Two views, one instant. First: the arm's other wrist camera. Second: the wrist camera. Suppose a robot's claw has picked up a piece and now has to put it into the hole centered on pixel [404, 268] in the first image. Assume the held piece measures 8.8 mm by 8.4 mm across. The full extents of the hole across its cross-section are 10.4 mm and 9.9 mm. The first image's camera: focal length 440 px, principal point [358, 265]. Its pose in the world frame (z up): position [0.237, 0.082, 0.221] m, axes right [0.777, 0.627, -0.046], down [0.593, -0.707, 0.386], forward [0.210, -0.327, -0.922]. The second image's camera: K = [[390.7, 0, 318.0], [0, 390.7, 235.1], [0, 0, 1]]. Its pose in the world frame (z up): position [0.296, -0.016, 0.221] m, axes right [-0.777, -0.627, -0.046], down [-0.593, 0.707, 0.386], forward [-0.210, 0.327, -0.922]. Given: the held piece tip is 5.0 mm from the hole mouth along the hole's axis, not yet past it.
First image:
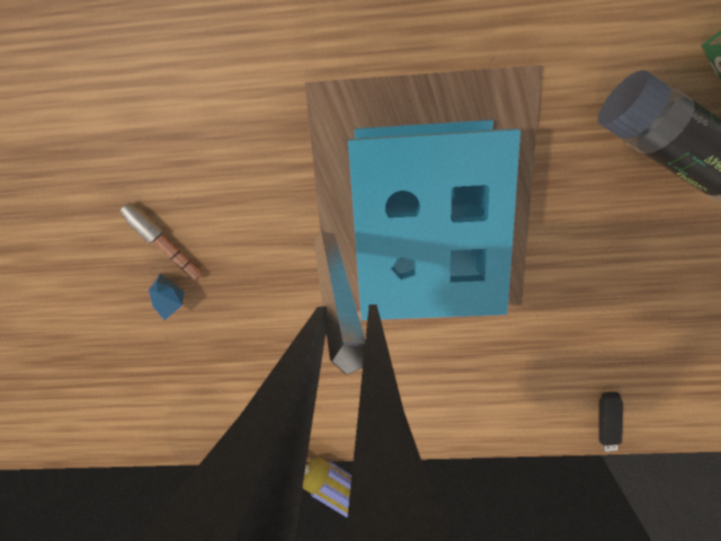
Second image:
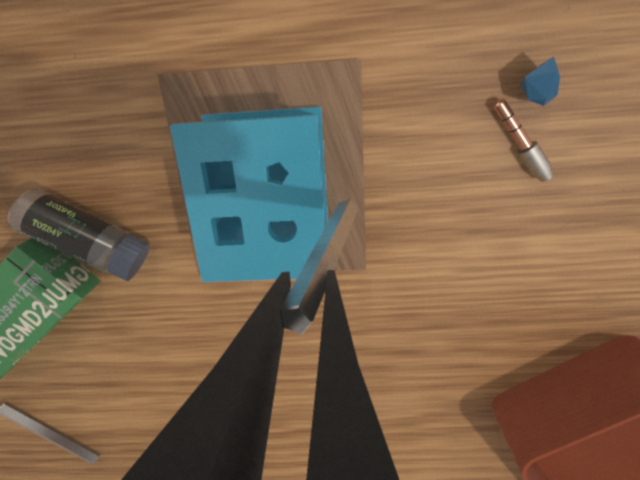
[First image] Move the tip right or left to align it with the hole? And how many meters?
0.0327 m right
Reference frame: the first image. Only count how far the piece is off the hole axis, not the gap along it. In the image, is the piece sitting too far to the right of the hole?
No
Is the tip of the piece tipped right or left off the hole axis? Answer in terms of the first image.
Left
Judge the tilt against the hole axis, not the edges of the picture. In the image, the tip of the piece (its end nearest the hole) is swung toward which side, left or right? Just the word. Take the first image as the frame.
left
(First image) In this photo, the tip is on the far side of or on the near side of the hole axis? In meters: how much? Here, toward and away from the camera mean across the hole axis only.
0.0111 m to the near side
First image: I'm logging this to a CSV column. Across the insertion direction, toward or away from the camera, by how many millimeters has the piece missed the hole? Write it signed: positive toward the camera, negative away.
11.1
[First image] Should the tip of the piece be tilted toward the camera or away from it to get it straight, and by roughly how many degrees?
Toward the camera, 2°
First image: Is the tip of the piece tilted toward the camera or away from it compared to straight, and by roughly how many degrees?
Away from the camera, 2°
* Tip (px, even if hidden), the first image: [325, 240]
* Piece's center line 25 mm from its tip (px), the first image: [330, 263]
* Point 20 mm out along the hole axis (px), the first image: [407, 289]
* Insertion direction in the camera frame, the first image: [0.05, -0.39, 0.92]
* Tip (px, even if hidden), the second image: [348, 207]
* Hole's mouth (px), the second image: [276, 174]
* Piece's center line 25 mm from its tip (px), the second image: [337, 229]
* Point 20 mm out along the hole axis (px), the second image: [268, 186]
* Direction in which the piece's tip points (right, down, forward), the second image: [0.23, -0.40, 0.89]
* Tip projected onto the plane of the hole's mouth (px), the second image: [347, 204]
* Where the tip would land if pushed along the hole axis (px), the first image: [326, 236]
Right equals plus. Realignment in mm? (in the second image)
-33.9 mm
